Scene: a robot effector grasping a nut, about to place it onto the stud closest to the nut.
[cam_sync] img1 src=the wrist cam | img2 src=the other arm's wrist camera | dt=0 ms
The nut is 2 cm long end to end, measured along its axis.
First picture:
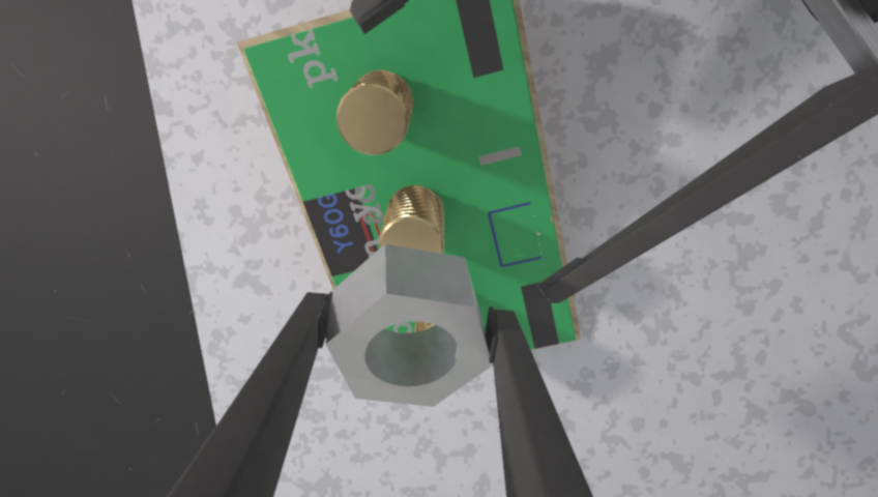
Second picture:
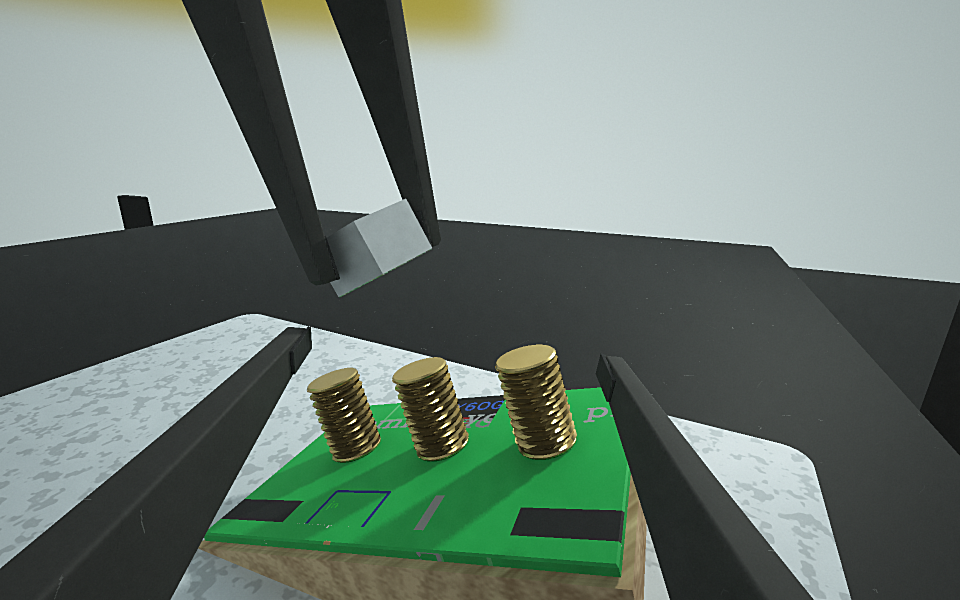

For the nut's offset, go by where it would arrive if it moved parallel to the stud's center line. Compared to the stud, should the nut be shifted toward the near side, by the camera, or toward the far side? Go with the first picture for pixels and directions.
Toward the far side, 1.5 mm.

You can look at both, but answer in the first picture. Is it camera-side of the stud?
Yes.

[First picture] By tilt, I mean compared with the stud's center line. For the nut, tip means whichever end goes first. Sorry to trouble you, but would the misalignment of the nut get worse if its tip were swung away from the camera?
No

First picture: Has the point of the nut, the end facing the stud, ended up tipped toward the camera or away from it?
Toward the camera

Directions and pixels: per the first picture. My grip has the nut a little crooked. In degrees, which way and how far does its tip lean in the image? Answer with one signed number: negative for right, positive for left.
6.7°

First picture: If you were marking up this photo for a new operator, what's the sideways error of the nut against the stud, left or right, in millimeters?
Right, 1.1 mm

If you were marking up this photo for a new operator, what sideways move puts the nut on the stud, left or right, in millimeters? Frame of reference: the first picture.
Left, 1.1 mm

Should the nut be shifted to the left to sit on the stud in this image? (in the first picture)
Yes
